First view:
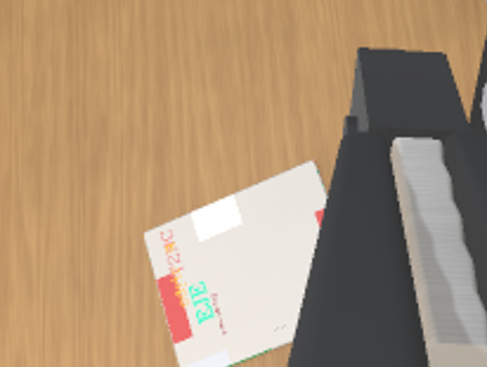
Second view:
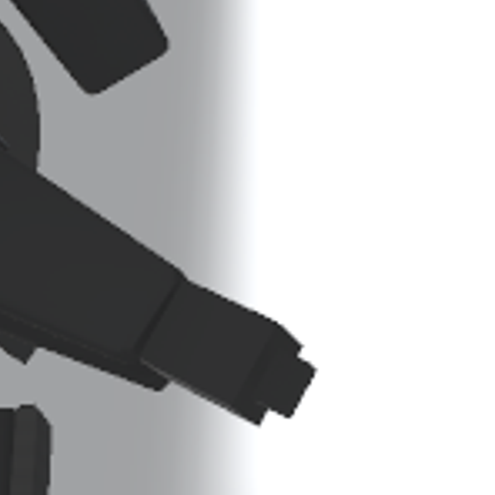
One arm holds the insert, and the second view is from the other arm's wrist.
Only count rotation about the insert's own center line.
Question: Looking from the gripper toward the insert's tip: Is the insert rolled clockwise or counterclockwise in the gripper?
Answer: Clockwise
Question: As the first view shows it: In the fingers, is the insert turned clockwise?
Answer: Yes
